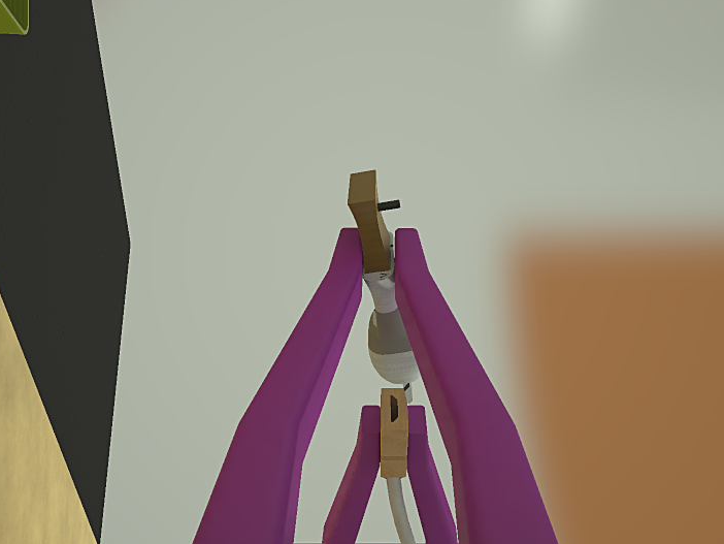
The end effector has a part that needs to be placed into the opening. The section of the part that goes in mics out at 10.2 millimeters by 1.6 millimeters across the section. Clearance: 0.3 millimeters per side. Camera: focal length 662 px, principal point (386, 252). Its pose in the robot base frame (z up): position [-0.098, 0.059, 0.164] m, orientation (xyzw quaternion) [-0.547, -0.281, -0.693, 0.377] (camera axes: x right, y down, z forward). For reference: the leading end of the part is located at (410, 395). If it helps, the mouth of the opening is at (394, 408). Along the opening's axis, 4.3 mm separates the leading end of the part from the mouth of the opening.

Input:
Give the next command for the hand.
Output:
Tilt the part's rear end 11° to the right, pivoting on its tip. Shift the part 5 mm to the left and 2 mm nearer to the camera. Then guide it straight in.
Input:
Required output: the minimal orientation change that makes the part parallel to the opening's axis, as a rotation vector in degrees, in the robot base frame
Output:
[0, 11, 4]
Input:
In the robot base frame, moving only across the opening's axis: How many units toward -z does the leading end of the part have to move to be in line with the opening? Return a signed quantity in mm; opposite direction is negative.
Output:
+5
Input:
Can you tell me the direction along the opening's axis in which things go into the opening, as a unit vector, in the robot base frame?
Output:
[0.99, 0.00, 0.11]
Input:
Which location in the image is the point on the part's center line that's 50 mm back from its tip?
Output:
(379, 259)
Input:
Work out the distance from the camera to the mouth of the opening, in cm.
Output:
20.6 cm
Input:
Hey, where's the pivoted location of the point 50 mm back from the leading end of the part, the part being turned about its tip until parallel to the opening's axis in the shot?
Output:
(417, 259)
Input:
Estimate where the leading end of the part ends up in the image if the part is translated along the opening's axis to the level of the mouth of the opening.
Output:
(410, 405)
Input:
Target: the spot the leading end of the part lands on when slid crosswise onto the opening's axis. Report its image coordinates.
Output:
(394, 398)
